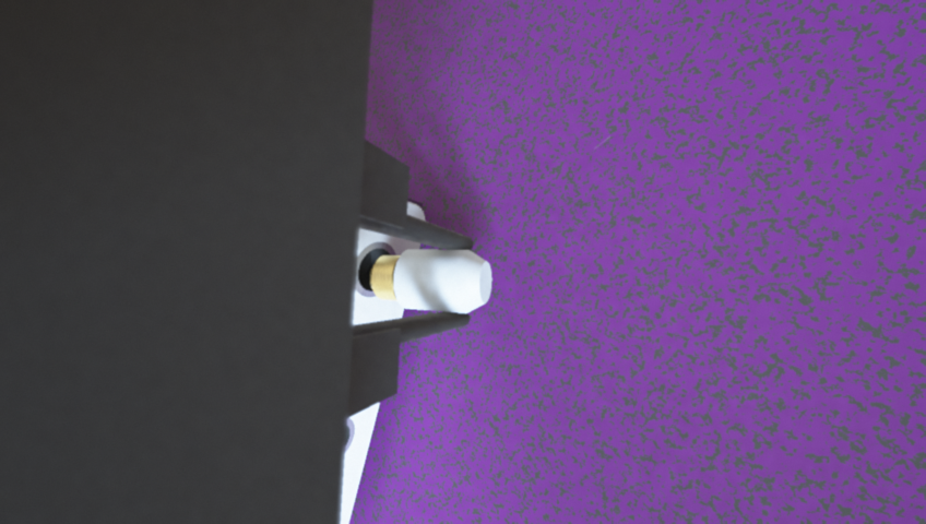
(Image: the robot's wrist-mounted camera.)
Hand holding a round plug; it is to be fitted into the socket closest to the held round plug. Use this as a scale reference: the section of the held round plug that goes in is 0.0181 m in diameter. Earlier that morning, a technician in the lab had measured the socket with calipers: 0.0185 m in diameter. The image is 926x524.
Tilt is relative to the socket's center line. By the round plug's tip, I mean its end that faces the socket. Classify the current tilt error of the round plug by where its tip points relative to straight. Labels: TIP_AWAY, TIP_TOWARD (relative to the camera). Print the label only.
TIP_TOWARD

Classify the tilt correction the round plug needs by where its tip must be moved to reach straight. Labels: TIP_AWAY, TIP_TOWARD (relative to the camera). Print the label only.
TIP_AWAY

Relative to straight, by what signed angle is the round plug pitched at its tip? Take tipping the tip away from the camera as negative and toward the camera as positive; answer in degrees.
+10°

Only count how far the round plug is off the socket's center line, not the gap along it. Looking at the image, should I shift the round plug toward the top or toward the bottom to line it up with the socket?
Shift it toward the top of the image.

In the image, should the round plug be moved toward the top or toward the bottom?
Top

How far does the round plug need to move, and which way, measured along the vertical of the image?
2.4 mm toward the top

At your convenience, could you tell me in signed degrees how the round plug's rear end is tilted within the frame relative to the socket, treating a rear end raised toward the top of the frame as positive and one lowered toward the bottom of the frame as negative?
+16°

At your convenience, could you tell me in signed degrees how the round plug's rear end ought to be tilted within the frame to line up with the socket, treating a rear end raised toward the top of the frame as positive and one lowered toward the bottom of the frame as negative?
-16°

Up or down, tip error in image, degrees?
Down 16°
